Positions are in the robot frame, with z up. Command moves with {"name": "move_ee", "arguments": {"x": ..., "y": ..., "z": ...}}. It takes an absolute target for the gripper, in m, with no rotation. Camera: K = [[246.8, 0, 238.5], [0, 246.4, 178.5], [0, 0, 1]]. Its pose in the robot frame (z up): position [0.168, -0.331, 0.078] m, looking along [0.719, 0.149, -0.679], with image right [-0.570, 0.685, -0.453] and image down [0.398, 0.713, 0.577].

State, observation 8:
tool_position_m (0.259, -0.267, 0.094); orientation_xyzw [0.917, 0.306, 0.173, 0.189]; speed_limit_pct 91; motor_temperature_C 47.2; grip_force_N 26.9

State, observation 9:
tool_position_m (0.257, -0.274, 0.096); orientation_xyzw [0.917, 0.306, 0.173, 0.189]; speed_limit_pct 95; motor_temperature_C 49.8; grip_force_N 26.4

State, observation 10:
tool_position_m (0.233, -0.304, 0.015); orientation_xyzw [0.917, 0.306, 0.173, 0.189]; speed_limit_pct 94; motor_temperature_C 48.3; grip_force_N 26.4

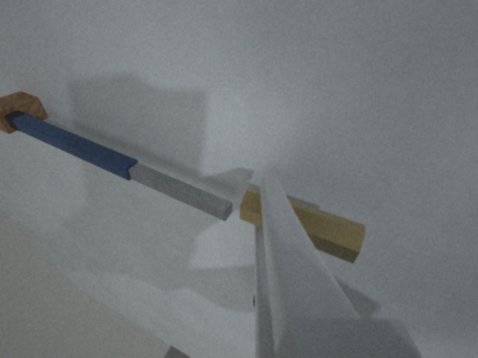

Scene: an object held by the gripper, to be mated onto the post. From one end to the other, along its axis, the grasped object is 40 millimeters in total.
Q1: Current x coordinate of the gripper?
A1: 0.233
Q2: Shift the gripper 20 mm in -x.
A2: {"name": "move_ee", "arguments": {"x": 0.213, "y": -0.304, "z": 0.015}}
